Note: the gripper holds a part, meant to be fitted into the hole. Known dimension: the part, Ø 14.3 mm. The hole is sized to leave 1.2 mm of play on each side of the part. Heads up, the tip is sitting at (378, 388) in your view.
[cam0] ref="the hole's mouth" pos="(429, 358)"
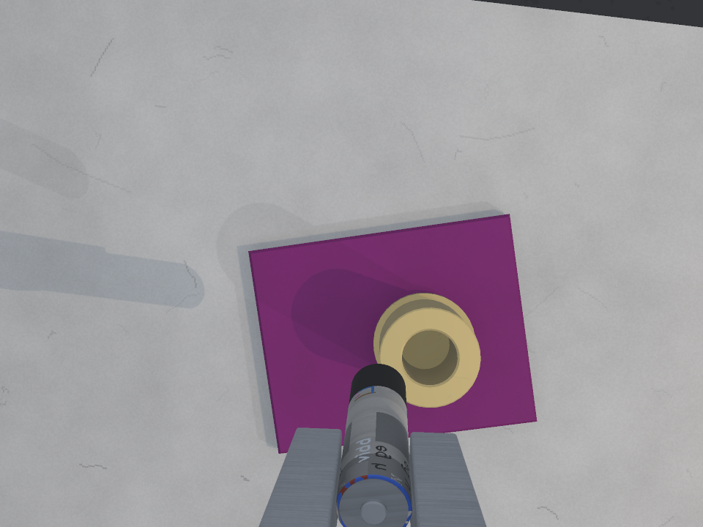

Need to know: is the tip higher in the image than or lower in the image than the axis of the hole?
Lower
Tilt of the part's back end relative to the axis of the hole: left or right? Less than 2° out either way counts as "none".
none
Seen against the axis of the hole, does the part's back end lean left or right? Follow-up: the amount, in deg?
Left, 1°
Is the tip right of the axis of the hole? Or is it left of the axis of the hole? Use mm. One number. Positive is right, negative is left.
-15.4
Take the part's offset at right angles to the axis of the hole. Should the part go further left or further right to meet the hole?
right
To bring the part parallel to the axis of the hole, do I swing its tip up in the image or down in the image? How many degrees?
Down, 12°
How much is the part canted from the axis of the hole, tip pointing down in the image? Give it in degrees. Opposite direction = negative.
-12
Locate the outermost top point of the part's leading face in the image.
(378, 363)
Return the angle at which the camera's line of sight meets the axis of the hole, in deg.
12°
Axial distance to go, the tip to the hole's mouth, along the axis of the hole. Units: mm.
Unclear when looking along the axis: probably 12 to 33 mm. A side view would help.
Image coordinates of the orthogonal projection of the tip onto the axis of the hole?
(437, 378)
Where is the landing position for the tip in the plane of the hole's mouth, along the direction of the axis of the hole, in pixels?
(378, 367)
